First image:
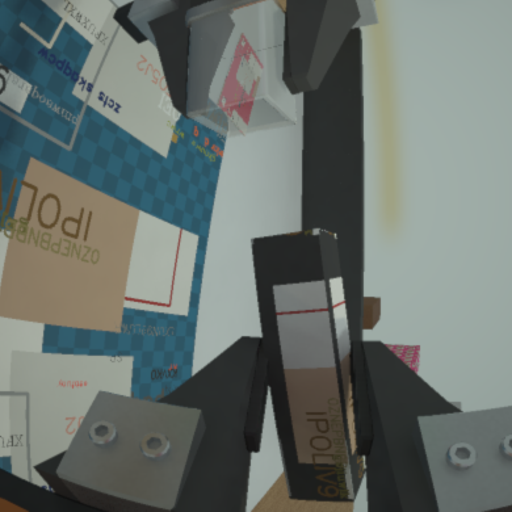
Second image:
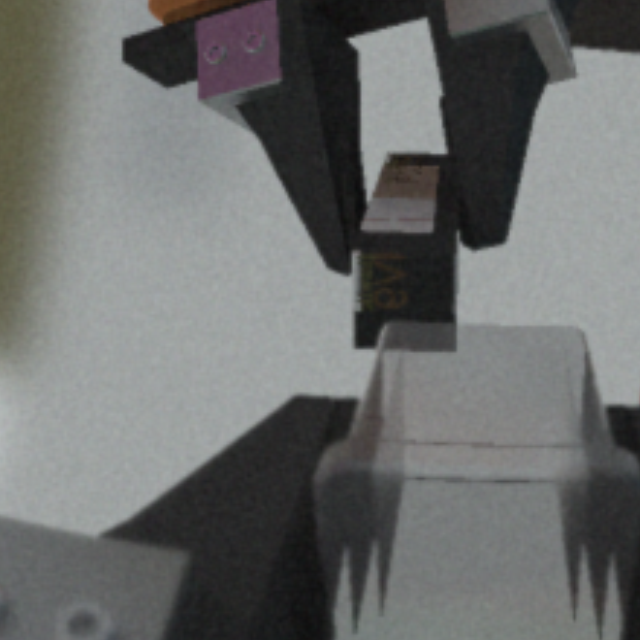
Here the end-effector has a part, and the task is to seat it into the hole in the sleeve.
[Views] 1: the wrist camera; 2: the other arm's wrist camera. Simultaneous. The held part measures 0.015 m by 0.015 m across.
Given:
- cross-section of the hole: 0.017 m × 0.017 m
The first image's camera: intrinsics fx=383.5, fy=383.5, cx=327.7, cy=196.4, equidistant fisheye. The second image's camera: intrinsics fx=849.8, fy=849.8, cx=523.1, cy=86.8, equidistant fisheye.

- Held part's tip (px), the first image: (295, 235)
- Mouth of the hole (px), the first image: (243, 119)
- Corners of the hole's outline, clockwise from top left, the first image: (196, 116), (261, 100), (287, 123), (230, 135)
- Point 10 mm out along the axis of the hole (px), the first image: (245, 157)
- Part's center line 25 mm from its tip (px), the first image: (309, 346)
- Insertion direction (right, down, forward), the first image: [-0.09, -0.98, 0.16]
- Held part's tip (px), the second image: (404, 305)
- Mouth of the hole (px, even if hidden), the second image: (482, 412)
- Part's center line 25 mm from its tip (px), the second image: (413, 245)
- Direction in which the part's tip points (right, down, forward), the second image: [0.07, 0.16, -0.98]
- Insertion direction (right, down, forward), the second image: [0.03, 0.13, -0.99]
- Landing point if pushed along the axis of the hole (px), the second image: (378, 405)
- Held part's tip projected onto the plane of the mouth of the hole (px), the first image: (286, 110)
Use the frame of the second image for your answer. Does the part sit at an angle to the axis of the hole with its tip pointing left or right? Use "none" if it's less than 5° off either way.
none
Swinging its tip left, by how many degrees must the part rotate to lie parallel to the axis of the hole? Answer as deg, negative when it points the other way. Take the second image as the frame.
2.5
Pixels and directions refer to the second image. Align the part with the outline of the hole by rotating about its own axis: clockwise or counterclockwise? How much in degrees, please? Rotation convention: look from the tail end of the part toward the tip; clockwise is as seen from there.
0.4° clockwise
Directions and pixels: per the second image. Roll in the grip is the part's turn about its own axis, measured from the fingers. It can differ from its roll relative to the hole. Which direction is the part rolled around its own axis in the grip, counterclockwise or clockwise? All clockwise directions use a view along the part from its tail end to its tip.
Counterclockwise
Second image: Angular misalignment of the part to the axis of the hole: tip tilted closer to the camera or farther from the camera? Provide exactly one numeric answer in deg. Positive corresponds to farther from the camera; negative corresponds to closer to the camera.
1.5
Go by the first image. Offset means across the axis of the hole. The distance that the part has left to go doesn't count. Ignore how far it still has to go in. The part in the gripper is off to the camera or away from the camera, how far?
To the camera, 4.6 mm.
